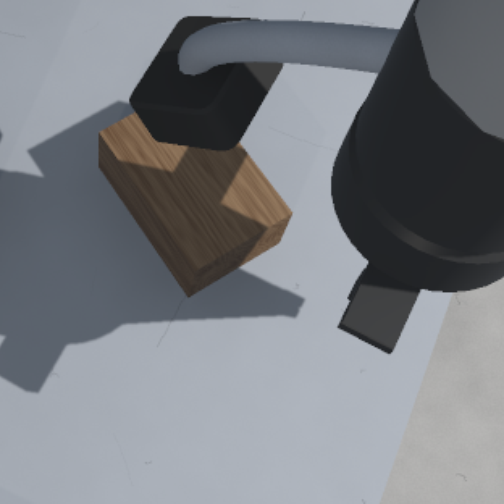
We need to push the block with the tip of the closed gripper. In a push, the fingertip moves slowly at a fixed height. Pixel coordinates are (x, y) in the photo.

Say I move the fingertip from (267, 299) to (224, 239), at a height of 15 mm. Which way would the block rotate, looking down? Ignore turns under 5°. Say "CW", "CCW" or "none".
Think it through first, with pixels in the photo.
In the photo, it goes mostly up.
The center of mass is at (190, 188).
The push's line passes through the center of mass.
Pushing up, through the center of mass, slides it with almost no turn.
Answer: none
